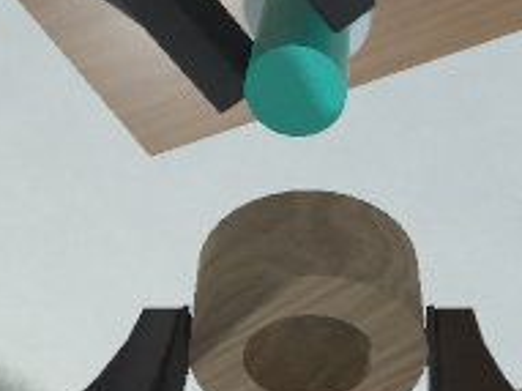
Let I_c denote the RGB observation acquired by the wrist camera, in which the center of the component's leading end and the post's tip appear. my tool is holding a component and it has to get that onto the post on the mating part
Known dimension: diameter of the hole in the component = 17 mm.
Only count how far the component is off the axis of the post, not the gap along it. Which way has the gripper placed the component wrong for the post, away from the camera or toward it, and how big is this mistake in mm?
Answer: Away from the camera, 10.8 mm.
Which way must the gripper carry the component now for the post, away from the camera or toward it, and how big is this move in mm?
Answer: Toward the camera, 10.8 mm.
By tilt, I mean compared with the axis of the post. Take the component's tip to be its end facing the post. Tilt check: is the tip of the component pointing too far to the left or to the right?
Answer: left
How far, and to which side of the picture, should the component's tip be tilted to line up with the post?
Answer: 4° to the right
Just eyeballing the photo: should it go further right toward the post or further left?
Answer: It should go further left.
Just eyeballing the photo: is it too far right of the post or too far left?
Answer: It's too far right.
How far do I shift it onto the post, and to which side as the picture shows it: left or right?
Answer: 5.1 mm to the left
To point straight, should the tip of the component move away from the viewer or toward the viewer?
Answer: away
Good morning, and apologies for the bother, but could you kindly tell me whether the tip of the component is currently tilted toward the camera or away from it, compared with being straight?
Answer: Toward
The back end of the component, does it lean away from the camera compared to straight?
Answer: Yes
